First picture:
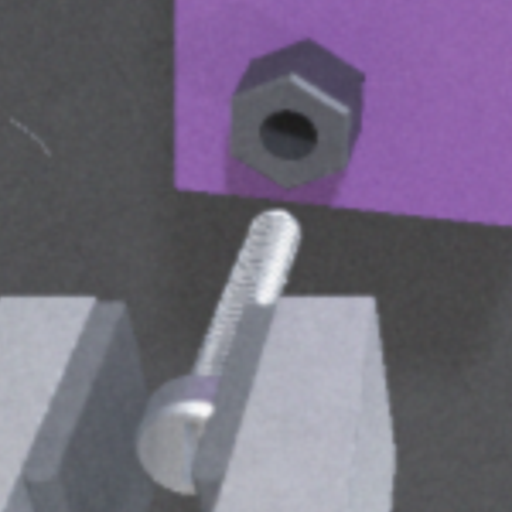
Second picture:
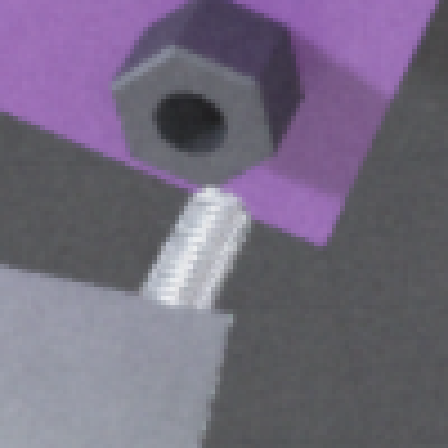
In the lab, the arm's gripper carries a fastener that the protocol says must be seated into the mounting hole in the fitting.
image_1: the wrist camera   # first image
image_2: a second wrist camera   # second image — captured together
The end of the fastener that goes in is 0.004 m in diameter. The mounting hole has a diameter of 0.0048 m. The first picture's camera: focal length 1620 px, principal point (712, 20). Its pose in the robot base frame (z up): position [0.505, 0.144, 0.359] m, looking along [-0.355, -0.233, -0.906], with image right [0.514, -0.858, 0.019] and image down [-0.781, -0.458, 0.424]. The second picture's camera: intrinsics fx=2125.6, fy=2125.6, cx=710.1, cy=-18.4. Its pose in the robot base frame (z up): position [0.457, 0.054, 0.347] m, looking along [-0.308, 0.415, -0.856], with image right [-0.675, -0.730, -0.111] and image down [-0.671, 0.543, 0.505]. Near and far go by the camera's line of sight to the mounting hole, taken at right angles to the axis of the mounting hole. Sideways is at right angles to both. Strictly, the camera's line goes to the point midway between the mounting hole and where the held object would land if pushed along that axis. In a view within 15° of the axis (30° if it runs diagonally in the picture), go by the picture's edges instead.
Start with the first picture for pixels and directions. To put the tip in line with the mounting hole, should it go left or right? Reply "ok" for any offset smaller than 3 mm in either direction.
ok
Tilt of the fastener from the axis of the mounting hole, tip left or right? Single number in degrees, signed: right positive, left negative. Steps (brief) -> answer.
Tip at (276, 230)
20 mm back along its center line: (215, 389)
If it were straight, that would be at (211, 388)
The difference has a component of 5.0 px right
At about 14.86 px/mm, that's 5.0 / 14.86 = 0.3 mm
Its rear end leans asin(0.3 / 20) = 1° that way, so its tip points left
So: -1
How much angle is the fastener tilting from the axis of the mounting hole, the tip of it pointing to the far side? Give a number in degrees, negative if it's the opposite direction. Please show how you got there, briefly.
Tip at (276, 230)
20 mm back along its center line: (215, 389)
If it were straight, that would be at (211, 388)
The difference has a component of 0.2 px to the near side
At about 11.66 px/mm, that's 0.2 / 11.66 = 0.0 mm
Its rear end leans asin(0.0 / 20) = 0° that way
So: 0
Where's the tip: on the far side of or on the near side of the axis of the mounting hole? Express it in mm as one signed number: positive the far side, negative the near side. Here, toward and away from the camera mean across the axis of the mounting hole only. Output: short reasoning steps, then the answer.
The first picture: tip at (276, 230), mounting hole at (288, 135)
The second picture: tip at (219, 214), mounting hole at (190, 123)
Let g be the gap along the axis, d the offset away from the first picture's camera, and s the offset to the right in the first picture
s ≈ 2.1 mm
In the first picture it looks 7.3 mm out along the axis: 0.53 g + 0.85 d - 0.01 s = 7.3
In the second picture it looks 4.2 mm across the axis (right is positive): 0.98 d + 0.2 s = 4.2
Solving: g = 7.6 mm, d = 3.9 mm
So: 3.9
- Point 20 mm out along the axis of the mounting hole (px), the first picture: (228, 270)
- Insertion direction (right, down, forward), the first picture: [-0.02, -0.42, 0.91]
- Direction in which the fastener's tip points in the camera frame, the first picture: [-0.03, -0.43, 0.90]
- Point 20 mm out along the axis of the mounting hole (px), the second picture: (74, 327)
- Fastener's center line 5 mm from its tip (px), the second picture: (194, 265)
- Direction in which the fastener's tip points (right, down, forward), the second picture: [0.10, -0.49, 0.86]
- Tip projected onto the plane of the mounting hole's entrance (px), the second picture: (257, 140)
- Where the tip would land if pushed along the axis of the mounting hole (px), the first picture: (297, 180)
